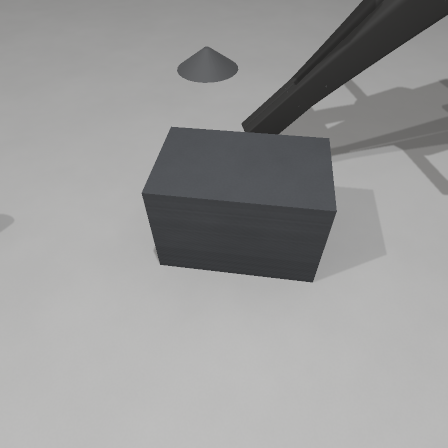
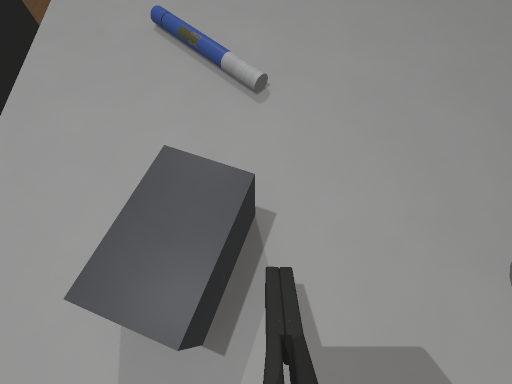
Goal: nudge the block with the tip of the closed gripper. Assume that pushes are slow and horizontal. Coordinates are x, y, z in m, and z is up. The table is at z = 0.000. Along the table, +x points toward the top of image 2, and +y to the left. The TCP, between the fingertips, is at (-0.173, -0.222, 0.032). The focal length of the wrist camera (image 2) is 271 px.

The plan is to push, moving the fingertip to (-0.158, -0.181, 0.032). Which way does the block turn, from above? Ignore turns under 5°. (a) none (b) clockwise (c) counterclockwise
a
